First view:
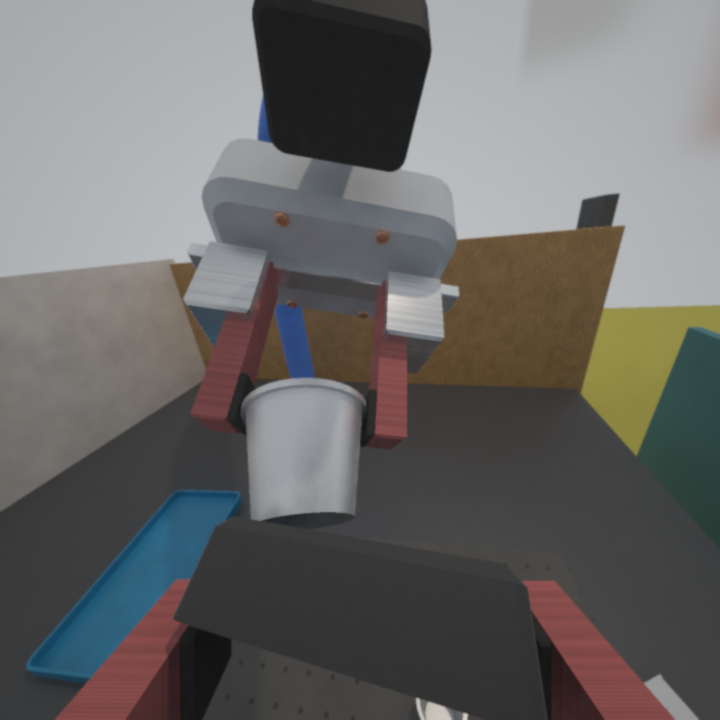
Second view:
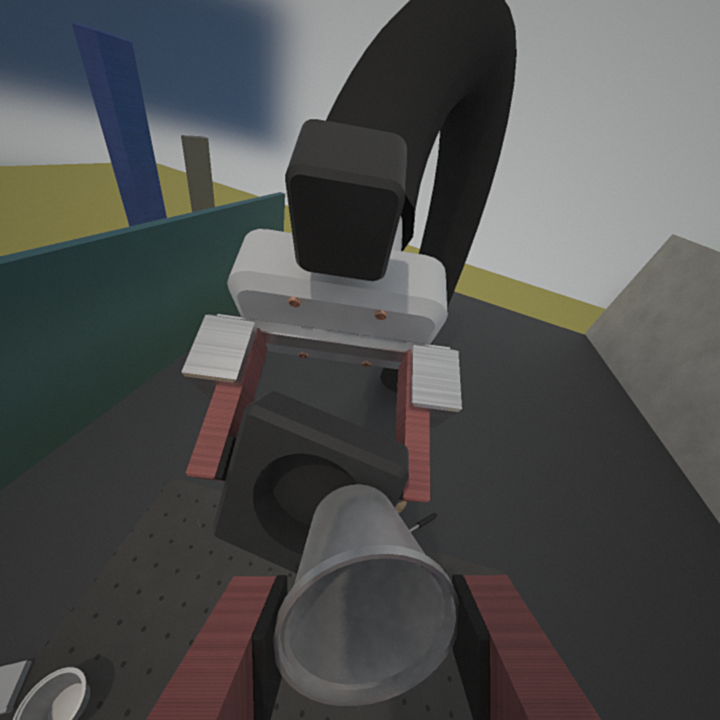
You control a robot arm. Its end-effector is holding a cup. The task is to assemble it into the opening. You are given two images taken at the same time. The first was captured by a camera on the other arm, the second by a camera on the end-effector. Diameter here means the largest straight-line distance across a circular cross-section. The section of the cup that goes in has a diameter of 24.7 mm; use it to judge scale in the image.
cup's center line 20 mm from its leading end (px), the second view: (363,584)
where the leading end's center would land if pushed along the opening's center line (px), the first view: (299,540)
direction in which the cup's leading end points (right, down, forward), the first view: [0.10, 0.80, -0.59]
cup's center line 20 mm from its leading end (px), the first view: (305,444)
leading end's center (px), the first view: (304,522)
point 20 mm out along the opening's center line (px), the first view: (376,473)
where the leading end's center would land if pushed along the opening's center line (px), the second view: (356,511)
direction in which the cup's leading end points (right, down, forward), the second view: [-0.14, -0.20, 0.97]
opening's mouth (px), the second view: (308,507)
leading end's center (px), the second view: (354,521)
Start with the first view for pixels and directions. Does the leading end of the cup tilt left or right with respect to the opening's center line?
right
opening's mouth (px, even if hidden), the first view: (363,556)
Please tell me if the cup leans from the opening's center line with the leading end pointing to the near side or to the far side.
far side
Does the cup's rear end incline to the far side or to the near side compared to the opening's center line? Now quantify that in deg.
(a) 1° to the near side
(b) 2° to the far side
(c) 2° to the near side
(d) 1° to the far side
c
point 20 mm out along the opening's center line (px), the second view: (282,563)
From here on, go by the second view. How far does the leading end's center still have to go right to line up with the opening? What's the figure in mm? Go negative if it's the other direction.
-14.7
